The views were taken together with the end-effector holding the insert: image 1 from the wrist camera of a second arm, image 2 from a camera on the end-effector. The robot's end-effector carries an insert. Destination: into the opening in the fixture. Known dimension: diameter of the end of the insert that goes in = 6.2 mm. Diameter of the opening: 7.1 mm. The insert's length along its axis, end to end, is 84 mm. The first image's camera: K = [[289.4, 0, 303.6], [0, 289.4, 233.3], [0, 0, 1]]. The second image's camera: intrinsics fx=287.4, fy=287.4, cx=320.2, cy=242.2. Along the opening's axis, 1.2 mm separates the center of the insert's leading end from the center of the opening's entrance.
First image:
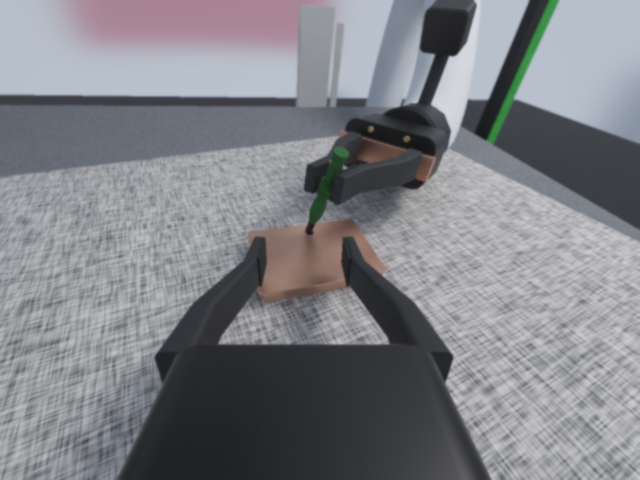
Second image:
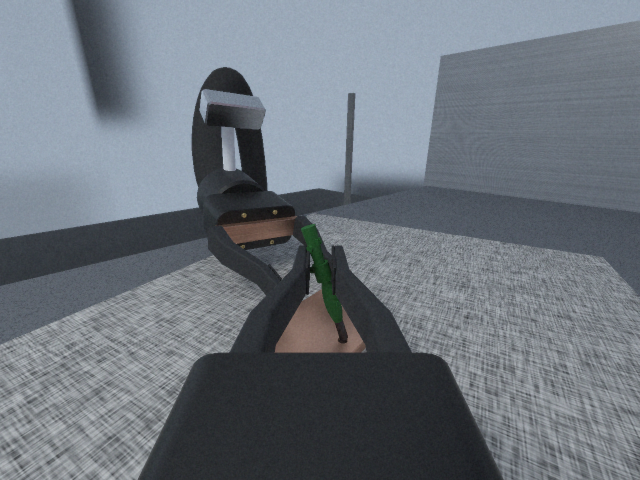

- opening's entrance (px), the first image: (309, 232)
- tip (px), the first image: (308, 231)
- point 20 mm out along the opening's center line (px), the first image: (311, 212)
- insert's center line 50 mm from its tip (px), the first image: (325, 190)
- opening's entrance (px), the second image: (342, 340)
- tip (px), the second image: (344, 337)
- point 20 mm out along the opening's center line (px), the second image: (343, 316)
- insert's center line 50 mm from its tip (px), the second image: (323, 274)
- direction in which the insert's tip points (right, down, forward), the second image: [0.29, 0.93, 0.24]
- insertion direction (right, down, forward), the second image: [-0.01, 0.94, 0.35]
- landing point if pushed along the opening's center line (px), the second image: (344, 339)
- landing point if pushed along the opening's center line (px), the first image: (308, 232)
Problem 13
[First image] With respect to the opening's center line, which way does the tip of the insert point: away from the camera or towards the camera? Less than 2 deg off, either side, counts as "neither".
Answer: away
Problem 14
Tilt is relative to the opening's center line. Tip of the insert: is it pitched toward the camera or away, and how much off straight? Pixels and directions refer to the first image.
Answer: Away, 15°
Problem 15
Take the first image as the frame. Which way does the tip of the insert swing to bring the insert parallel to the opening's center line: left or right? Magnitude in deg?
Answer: right, 12 deg
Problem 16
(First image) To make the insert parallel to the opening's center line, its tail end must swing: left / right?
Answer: left
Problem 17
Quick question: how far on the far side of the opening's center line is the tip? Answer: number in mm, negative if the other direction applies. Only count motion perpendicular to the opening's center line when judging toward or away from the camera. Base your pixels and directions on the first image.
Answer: 0
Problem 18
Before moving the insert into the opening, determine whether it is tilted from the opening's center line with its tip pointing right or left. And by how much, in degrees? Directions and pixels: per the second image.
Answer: right, 18 deg
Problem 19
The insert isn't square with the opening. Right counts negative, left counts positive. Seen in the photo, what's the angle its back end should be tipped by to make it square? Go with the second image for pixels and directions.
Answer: -18°
